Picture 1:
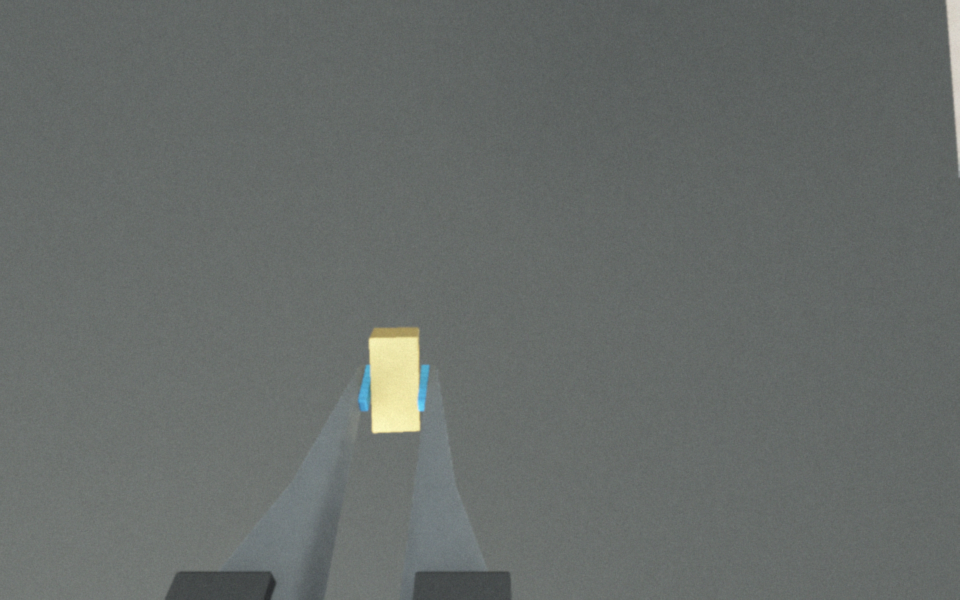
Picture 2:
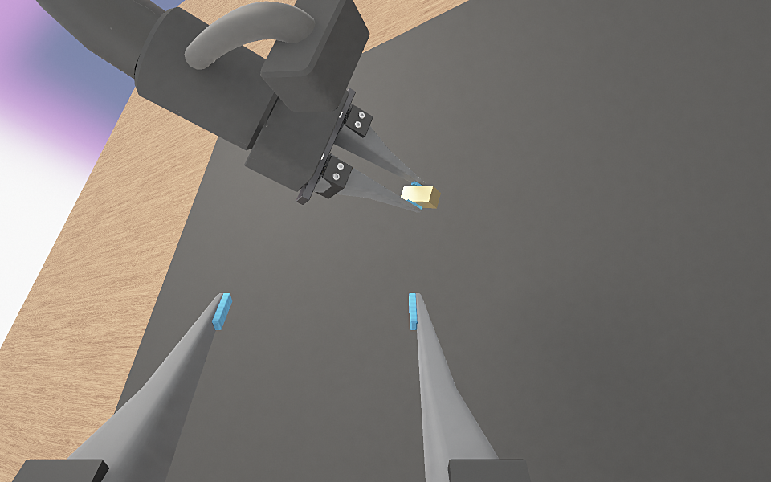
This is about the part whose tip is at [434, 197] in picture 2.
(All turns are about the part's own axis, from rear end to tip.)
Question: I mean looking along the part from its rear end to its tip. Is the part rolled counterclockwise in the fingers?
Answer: no

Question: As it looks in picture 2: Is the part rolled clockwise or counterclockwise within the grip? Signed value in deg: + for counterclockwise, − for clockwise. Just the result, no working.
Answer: 6
